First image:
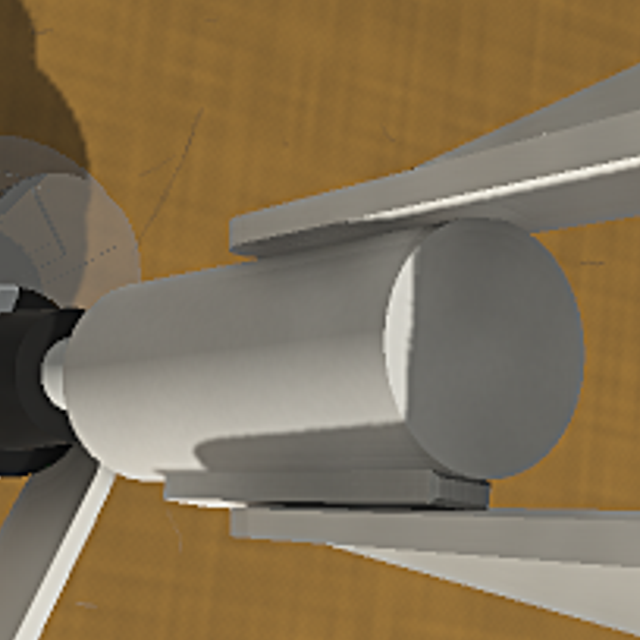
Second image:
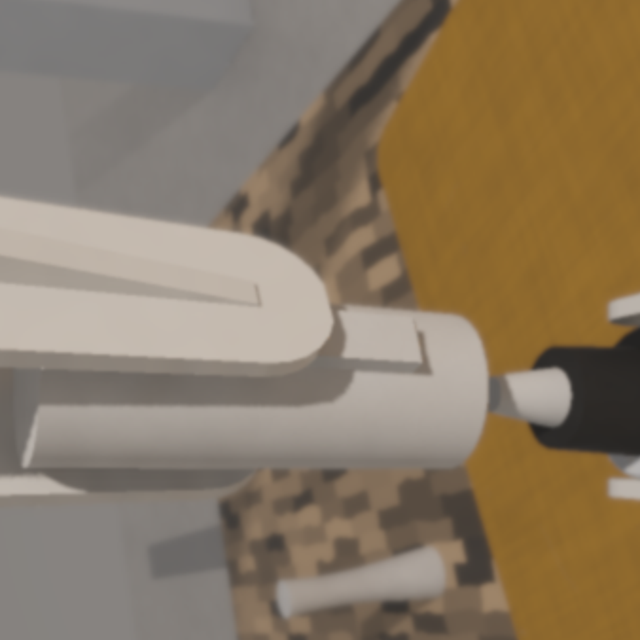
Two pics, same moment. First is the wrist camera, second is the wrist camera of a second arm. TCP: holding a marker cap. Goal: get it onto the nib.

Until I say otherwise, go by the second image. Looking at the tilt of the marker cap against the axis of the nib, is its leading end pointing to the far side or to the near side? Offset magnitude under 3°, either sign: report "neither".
neither
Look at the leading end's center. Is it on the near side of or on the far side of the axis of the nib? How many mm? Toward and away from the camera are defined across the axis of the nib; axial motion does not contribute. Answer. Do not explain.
2 mm to the near side
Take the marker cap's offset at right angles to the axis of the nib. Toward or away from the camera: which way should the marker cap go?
Away from the camera
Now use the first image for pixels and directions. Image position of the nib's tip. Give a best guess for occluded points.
[120, 369]
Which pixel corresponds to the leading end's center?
[147, 381]
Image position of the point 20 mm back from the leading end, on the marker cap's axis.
[263, 370]
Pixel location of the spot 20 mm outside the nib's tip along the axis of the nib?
[228, 358]
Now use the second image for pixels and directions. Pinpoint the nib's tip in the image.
[491, 394]
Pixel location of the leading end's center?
[450, 392]
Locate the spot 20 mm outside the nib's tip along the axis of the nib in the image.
[351, 387]
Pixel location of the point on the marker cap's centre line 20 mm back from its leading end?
[299, 385]
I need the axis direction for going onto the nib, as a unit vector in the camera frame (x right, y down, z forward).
[0.84, 0.01, 0.54]
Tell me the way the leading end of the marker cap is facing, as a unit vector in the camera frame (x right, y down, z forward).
[0.84, 0.01, 0.54]
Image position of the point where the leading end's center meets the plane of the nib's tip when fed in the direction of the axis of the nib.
[499, 394]
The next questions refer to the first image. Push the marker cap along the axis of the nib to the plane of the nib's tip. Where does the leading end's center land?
[110, 385]
